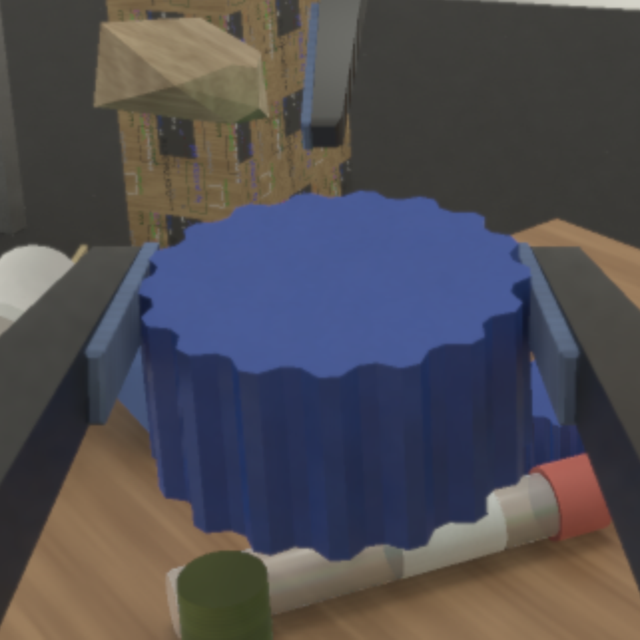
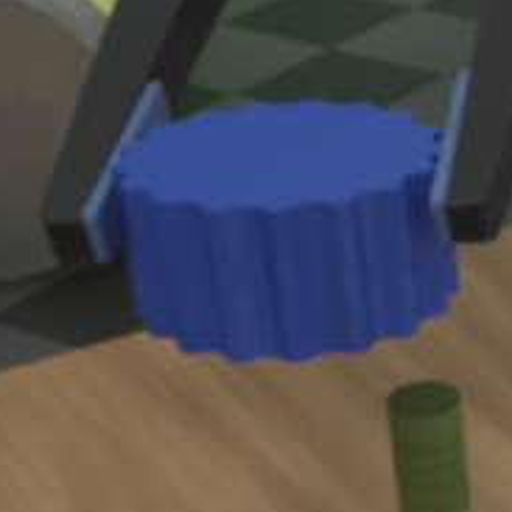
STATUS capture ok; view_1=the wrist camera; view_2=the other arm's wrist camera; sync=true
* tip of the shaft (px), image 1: (222, 578)
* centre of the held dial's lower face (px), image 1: (341, 434)
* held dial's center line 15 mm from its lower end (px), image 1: (332, 276)
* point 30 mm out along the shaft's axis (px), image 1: (193, 258)
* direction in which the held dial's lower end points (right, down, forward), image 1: [0.05, 0.95, 0.30]
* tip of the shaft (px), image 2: (423, 399)
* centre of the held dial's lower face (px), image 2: (302, 295)
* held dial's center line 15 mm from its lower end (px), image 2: (282, 156)
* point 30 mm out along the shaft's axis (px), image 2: (396, 138)
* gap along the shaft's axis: 12.9 mm
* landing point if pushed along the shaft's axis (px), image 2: (317, 402)
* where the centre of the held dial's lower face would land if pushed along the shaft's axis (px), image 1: (350, 567)

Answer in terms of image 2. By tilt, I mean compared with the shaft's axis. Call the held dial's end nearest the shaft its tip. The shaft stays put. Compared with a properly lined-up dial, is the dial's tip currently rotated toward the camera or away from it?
The tip is rotated 4° toward the camera.

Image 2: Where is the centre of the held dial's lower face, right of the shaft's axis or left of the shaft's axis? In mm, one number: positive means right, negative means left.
-11.1

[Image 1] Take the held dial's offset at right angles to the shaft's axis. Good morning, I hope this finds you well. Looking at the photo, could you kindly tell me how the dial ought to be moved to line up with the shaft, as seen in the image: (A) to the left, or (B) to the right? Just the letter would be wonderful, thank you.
A
